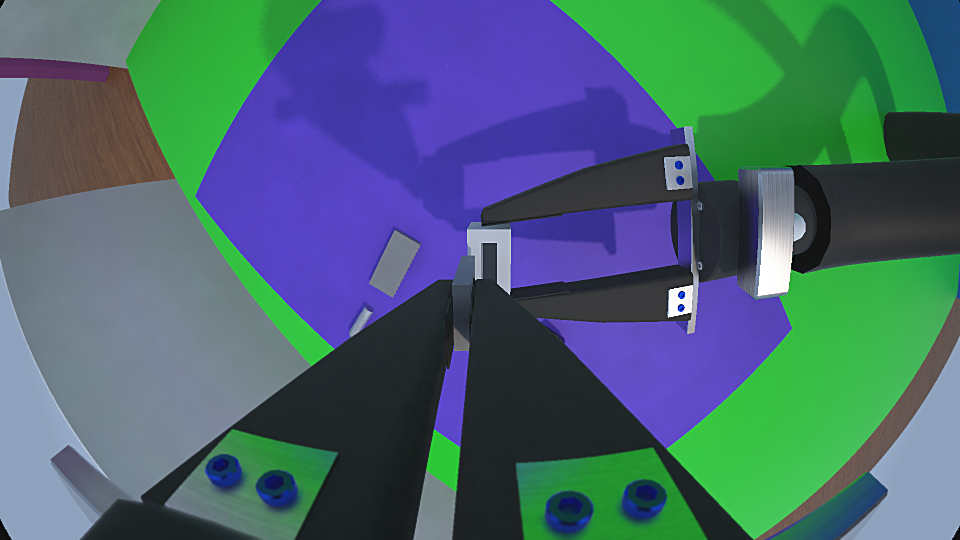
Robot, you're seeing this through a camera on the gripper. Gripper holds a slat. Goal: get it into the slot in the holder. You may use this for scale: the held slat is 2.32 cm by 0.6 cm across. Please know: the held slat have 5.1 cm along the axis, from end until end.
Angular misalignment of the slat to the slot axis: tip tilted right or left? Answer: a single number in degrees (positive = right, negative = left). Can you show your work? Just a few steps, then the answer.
Tip at [468, 279]
50 mm back along its center line: [462, 317]
If it were straight, that would be at [455, 325]
The difference has a component of 5.1 px right
At about 3.06 px/mm, that's 5.1 / 3.06 = 1.7 mm
Its back end leans asin(1.7 / 50) = 2° that way, so its tip points left
Answer: -2
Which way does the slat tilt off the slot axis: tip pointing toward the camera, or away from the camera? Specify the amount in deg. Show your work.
If it were straight, the slat would be seen about 18° from end-on
It's seen about 15° from end-on
Its back end leans 18 - 15 = 3° toward the camera, so its tip points away from the camera
Answer: Away, 3°
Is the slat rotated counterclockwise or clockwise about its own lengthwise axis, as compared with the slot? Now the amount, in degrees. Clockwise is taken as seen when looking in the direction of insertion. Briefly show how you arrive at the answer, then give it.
Across its tip, its midline runs from [462, 279] to [475, 279]
Matched to the slot, that would run from [462, 279] to [475, 279]
So it's rolled about 0°
Answer: 0°
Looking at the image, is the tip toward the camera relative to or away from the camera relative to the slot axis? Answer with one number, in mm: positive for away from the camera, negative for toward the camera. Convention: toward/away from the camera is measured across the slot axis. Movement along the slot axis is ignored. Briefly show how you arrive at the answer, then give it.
Tip at [468, 279], slot at [489, 268]
Gap along the axis ≈ 5.5 mm
Pushed straight in, it lands at [469, 276]
Its miss has a component of 11.4 px away from the camera
Scale that way ≈ 2.0 px/mm
Offset = 11.4 / 2.0 = 5.7 mm
Answer: +5.7
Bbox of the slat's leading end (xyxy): [461, 255, 475, 303]
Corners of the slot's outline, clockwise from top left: [480, 242], [497, 243], [496, 292], [481, 292]
